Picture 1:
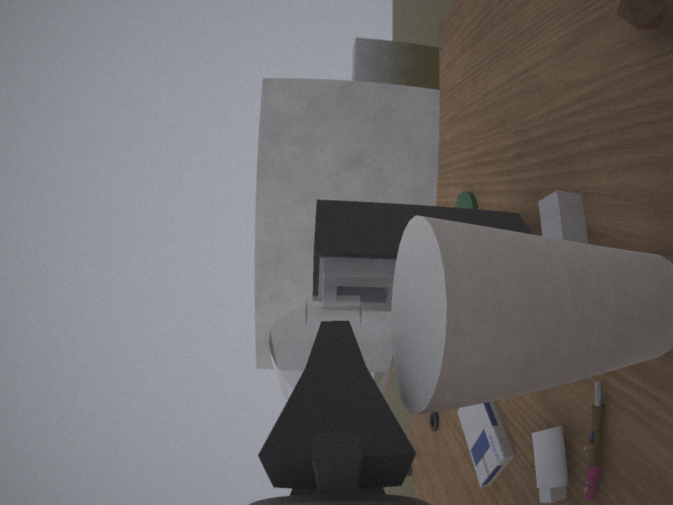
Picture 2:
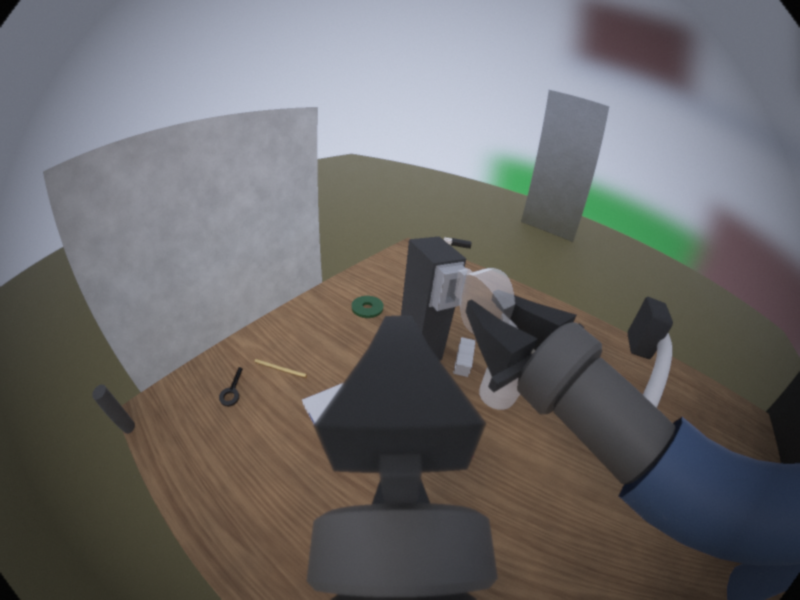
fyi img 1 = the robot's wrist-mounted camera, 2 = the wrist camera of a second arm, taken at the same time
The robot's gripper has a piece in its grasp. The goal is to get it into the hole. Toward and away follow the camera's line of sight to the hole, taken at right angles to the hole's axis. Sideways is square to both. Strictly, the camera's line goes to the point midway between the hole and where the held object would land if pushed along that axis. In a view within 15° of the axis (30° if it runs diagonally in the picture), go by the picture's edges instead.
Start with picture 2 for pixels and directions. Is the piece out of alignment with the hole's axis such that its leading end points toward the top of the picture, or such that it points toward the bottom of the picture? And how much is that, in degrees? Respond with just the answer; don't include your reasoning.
4° down
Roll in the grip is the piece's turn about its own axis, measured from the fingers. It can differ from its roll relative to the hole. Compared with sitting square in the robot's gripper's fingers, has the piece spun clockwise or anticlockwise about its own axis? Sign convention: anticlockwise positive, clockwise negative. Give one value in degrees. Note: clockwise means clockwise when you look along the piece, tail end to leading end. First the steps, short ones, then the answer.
Across its leading end, its midline runs from [458, 292] to [462, 269]
Square in the fingers, that would run from [458, 292] to [462, 269]
So it's rolled about 0°
Answer: 0
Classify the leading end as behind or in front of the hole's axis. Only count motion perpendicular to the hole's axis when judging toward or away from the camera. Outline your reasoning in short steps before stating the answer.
Picture 2: leading end at [460, 281], hole at [452, 291]
Picture 1: leading end at [333, 303], hole at [362, 294]
Let g be the gap along the axis, d the offset away from picture 2's camera, and s the offset downward in picture 2
s ≈ -10.8 mm
In picture 2 it looks -1.1 mm out along the axis: 0.76 g + 0.65 d + 0.02 s = -1.1
In picture 1 it looks 2.6 mm out along the axis: 0.72 g - 0.41 d + 0.56 s = 2.6
Solving: g = 6.7 mm, d = -9.2 mm
Answer: in front
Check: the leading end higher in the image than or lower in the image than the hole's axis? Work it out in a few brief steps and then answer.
Leading end at [460, 281], hole at [452, 291]
Gap along the axis ≈ 6.8 mm
Pushed straight in, it lands at [456, 277]
Its miss has a component of 12.5 px toward the top of the picture
Scale that way ≈ 1.16 px/mm
Offset = 12.5 / 1.16 = 10.8 mm
Answer: higher
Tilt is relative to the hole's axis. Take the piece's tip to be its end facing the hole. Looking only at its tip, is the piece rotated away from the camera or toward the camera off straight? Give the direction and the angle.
Toward the camera, 3°
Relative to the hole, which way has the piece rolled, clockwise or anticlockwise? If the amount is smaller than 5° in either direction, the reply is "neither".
neither
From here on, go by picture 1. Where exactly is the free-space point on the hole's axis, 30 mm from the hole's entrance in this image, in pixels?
[367, 345]
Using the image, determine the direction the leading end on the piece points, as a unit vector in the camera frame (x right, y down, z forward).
[-0.01, -0.56, 0.83]
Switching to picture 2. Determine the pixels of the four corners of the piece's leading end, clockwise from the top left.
[458, 270], [466, 268], [462, 291], [454, 294]
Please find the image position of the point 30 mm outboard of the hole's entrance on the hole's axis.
[471, 311]
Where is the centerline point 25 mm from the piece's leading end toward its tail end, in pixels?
[479, 297]
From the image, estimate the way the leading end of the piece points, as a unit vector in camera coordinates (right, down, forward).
[-0.48, -0.54, 0.69]
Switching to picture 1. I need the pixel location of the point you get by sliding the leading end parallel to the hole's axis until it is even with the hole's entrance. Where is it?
[333, 292]
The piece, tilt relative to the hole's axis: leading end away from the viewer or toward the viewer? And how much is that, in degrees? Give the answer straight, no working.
5° away
